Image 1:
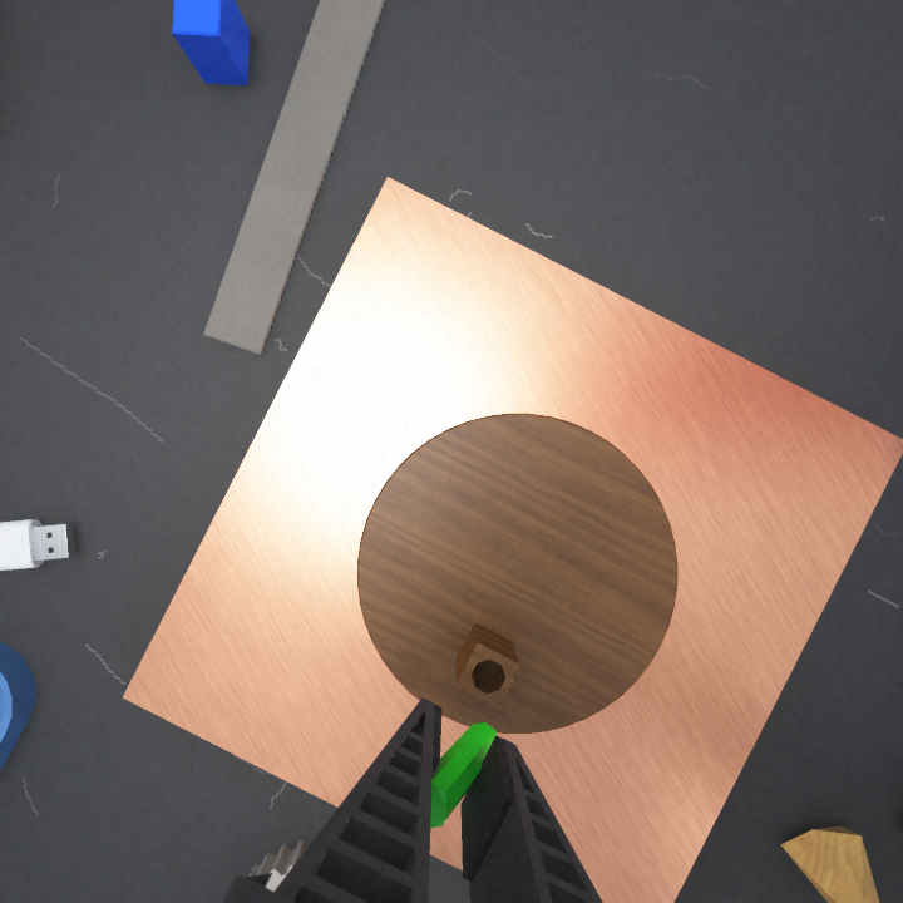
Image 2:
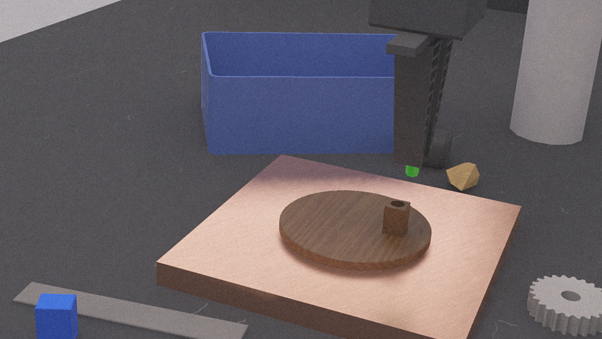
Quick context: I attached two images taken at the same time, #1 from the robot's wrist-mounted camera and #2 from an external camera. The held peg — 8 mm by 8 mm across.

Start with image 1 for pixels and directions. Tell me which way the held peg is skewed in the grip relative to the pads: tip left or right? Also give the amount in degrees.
Right, 21 degrees
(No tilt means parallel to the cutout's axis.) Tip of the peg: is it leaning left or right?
Right.
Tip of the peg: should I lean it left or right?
Left.
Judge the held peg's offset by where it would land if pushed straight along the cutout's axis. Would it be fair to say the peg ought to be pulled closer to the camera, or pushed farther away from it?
pulled
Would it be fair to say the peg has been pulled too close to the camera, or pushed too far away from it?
pushed
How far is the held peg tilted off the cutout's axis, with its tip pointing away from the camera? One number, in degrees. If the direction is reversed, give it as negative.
+8
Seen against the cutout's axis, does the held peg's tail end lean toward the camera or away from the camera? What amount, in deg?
Toward, 8 degrees
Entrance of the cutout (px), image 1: [488, 676]
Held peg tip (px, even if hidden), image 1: [483, 739]
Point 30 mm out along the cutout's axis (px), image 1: [496, 725]
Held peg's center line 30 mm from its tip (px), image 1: [436, 795]
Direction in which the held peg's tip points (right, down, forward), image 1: [0.36, 0.09, 0.93]
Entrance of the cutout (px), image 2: [397, 203]
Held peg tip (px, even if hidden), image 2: [411, 172]
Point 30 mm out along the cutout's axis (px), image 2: [402, 162]
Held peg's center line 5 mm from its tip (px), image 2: [412, 167]
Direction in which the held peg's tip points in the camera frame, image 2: [0.01, 0.70, 0.71]
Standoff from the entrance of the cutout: 23.8 mm
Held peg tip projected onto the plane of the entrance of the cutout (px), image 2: [408, 205]
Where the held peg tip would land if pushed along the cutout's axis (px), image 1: [478, 698]
